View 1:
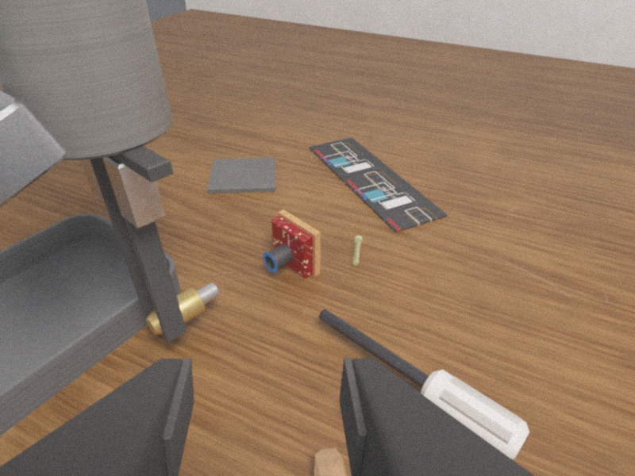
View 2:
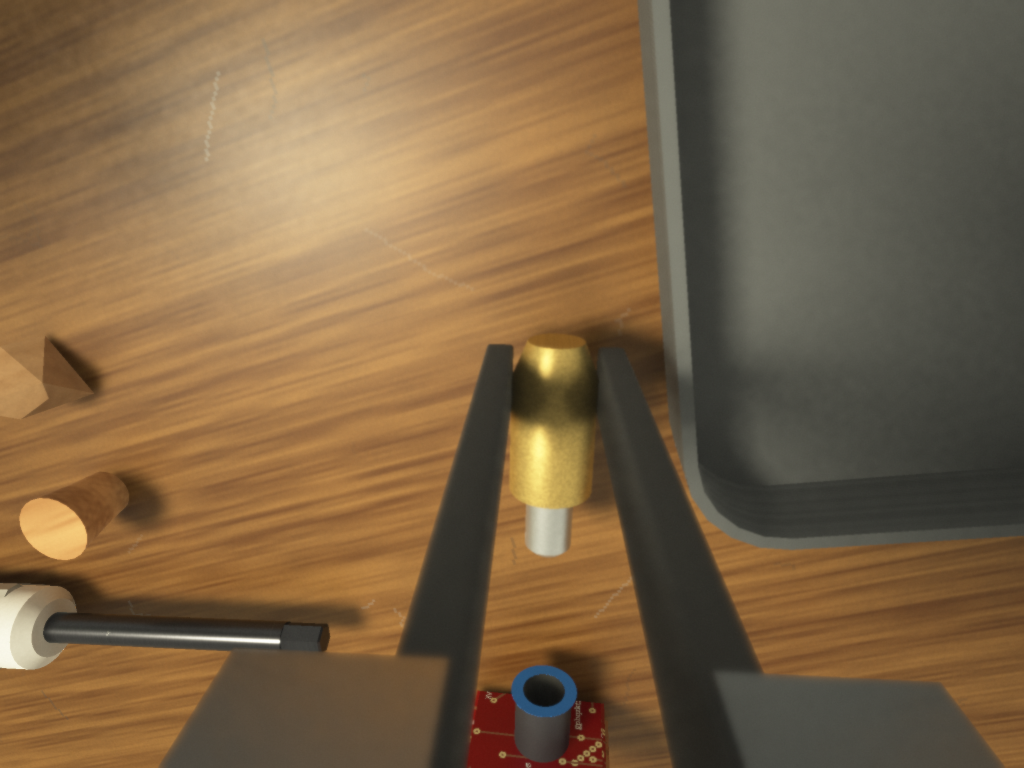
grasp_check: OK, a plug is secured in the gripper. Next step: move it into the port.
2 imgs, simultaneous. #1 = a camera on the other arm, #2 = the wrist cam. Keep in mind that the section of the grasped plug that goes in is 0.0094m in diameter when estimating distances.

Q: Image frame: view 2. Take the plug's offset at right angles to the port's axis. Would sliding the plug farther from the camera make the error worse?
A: No
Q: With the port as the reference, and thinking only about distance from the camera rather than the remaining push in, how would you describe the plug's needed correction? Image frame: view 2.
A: Further from the camera
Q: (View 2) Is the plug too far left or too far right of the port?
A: left
